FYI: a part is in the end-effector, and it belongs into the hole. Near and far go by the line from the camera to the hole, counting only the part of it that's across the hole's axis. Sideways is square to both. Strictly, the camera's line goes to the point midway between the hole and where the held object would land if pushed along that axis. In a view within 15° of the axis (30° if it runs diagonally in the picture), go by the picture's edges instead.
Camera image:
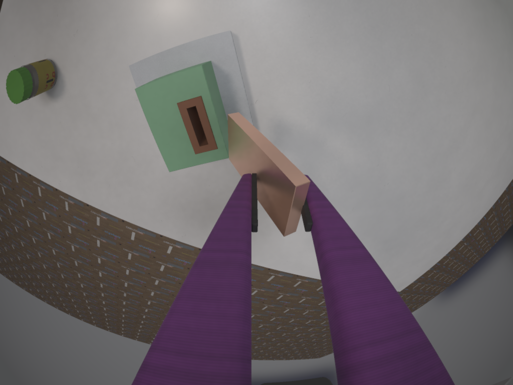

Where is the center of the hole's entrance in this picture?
(197, 126)

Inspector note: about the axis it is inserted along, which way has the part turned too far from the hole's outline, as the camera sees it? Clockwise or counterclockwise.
clockwise

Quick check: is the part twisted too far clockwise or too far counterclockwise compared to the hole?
clockwise

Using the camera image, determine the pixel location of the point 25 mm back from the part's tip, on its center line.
(254, 161)

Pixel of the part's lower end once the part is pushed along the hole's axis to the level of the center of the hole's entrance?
(234, 120)

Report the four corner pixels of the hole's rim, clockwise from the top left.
(186, 108), (195, 105), (208, 144), (199, 146)

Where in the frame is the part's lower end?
(233, 136)

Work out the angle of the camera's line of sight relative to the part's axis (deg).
36.7

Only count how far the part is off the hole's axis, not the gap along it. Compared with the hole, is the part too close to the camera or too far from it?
Too close

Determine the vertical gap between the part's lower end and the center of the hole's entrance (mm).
26.5

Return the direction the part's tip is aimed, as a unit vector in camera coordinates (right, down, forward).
[-0.46, -0.62, 0.63]

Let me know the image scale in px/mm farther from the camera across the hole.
1.4

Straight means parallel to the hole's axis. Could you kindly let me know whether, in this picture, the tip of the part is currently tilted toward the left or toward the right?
The tip is tilted toward the left.

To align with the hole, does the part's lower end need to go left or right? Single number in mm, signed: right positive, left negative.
-22.1

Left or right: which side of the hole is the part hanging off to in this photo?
right
